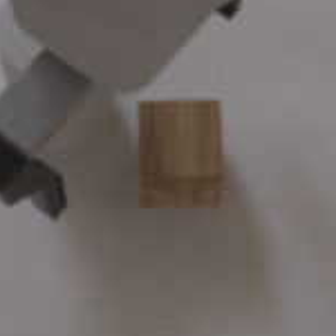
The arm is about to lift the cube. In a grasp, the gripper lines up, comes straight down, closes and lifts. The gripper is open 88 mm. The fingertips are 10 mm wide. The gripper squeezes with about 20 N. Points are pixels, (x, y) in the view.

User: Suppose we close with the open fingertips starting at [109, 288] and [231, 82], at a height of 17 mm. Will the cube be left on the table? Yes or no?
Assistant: No
